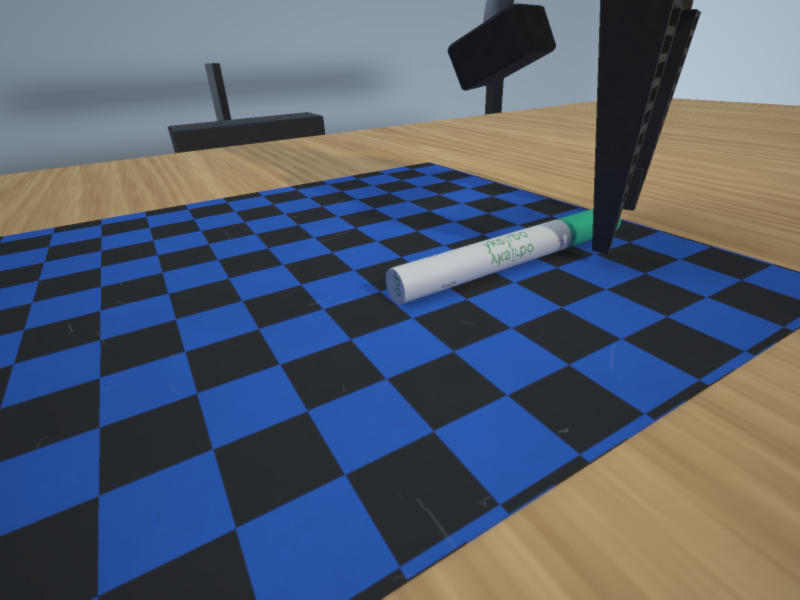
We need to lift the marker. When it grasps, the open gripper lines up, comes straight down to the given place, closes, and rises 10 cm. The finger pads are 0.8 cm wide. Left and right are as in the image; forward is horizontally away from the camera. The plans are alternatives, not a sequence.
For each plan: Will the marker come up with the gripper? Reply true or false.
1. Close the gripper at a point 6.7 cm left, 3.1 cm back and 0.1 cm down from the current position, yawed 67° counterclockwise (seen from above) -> true
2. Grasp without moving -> false
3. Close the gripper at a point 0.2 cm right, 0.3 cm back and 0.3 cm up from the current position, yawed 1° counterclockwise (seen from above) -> false
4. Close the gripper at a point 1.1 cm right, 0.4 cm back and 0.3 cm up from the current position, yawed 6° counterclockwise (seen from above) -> false
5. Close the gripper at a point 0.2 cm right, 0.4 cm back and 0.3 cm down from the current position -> false
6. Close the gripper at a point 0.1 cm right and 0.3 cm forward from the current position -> false
